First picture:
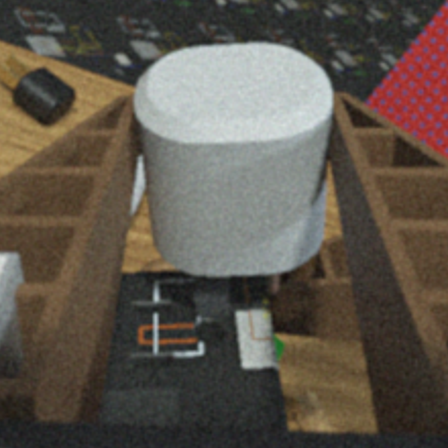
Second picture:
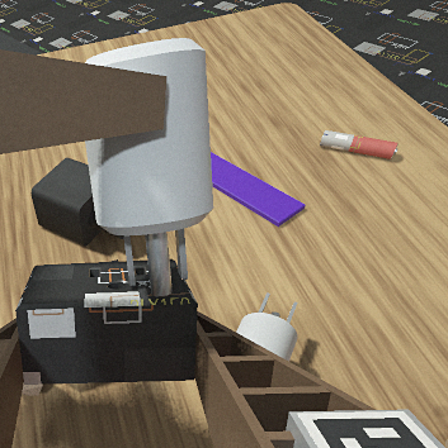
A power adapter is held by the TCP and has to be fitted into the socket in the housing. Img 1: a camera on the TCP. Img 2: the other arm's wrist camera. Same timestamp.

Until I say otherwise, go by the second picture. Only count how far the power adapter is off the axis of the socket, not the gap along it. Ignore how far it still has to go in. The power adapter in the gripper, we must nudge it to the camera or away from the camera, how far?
Away from the camera, 11 mm.
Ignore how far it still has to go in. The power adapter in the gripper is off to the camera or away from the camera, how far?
To the camera, 11 mm.
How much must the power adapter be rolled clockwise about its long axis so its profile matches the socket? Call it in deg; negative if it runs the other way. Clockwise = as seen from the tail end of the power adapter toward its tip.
-2
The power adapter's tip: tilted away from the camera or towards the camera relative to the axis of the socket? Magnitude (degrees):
1 degree towards
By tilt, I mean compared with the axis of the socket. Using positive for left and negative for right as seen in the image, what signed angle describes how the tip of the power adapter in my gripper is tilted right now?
-6°
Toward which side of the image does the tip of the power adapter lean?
Right
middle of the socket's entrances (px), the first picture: (178, 331)
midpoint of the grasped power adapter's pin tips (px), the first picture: (238, 286)
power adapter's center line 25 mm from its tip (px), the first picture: (235, 195)
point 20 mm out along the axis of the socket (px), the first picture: (174, 251)
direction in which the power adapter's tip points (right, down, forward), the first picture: [0.08, 0.82, 0.57]
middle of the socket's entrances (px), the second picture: (118, 277)
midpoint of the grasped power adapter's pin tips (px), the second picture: (159, 286)
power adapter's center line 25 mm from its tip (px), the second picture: (149, 181)
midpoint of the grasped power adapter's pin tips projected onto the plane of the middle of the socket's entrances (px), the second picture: (159, 291)
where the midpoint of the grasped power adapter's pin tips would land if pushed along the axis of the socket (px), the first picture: (238, 292)
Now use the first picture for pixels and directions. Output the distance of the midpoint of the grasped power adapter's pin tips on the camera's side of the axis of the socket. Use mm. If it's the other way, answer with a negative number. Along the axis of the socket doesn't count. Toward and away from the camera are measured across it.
-10
